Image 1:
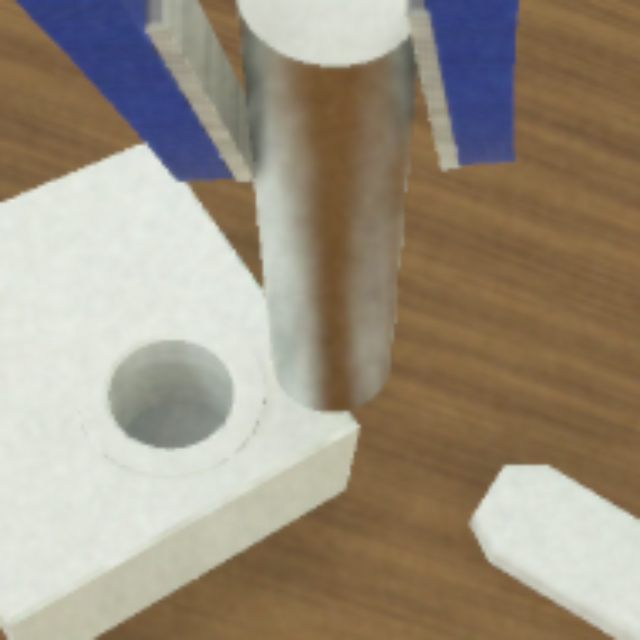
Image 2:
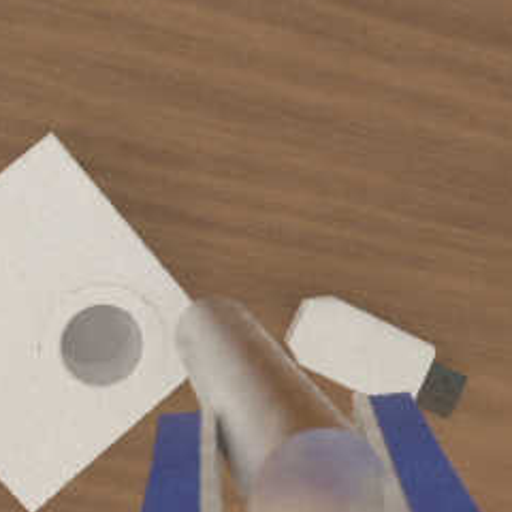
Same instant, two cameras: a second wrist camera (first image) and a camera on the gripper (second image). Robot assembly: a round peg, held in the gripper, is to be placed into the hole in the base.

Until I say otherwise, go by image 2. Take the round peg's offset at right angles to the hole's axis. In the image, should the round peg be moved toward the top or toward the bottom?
Bottom
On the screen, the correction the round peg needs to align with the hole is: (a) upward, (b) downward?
(b) downward
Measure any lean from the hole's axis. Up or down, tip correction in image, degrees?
Down 3°
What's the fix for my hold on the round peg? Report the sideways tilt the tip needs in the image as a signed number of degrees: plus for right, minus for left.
-4°
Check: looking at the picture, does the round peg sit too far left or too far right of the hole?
Too far right
